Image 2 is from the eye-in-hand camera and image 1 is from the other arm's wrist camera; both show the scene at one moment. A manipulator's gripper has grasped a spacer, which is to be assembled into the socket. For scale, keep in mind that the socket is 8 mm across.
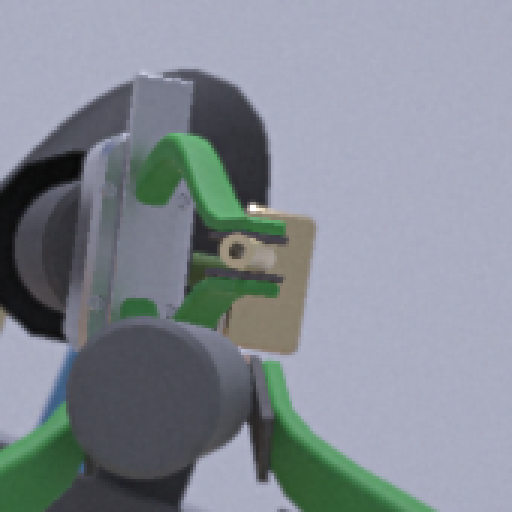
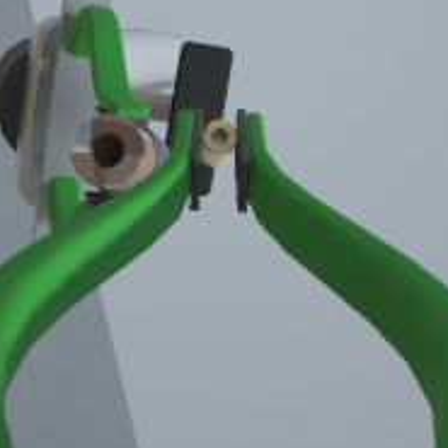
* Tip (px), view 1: [236, 251]
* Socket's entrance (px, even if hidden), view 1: [215, 386]
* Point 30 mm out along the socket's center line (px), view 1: [239, 383]
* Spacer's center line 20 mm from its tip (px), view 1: [252, 255]
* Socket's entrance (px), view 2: [107, 150]
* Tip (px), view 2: [215, 152]
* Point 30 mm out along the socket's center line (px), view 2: [81, 137]
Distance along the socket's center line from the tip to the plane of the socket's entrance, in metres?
Unclear at this size: about 0.0000 to 0.0130 m. A closer look would help.
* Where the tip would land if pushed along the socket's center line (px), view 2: [216, 153]
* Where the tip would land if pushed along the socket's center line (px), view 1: [234, 249]
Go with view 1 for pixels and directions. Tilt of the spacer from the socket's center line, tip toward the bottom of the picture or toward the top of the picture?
Down
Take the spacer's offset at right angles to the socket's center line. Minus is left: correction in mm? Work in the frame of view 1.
-3.5 mm
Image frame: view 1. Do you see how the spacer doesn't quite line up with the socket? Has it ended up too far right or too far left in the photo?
It's ended up too far right.
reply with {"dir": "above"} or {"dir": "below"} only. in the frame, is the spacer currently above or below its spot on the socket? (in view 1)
{"dir": "above"}
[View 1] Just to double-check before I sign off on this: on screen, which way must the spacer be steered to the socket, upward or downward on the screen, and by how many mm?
Downward, 24.6 mm
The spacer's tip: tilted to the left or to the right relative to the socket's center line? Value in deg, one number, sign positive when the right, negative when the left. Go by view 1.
-1
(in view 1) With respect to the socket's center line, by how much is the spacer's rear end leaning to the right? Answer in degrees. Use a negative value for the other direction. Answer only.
1
